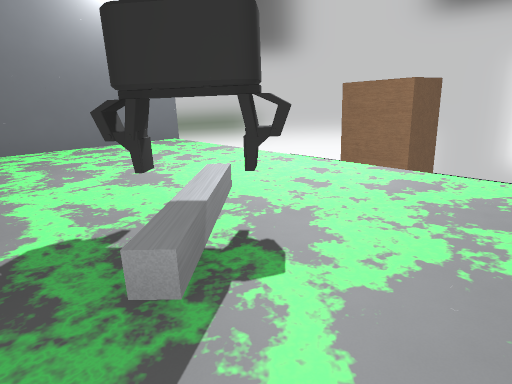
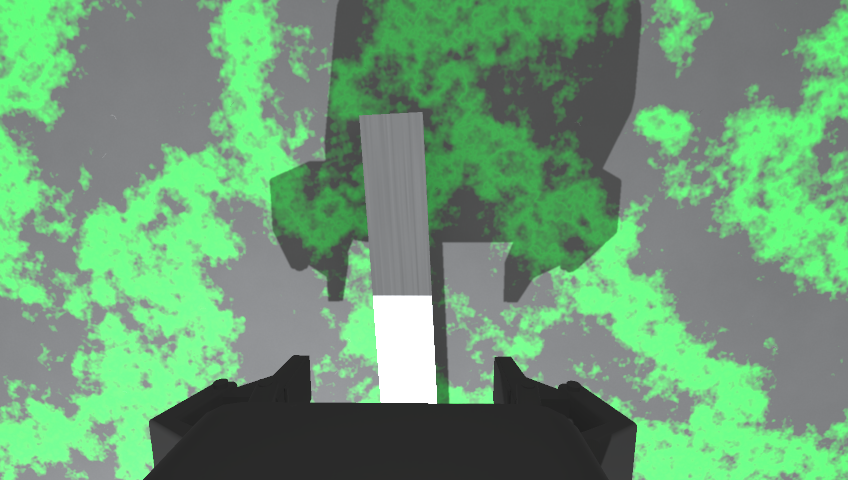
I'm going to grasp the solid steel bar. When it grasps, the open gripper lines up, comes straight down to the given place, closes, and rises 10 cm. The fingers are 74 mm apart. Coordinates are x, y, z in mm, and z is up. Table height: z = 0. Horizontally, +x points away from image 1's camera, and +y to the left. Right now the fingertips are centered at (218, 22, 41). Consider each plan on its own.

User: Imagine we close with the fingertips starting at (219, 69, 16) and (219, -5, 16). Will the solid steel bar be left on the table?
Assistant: No

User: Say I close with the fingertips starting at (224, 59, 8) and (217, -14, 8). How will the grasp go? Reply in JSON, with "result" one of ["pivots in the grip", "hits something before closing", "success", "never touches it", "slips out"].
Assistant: {"result": "success"}

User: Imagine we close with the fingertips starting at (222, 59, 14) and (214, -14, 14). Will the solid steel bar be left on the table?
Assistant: No
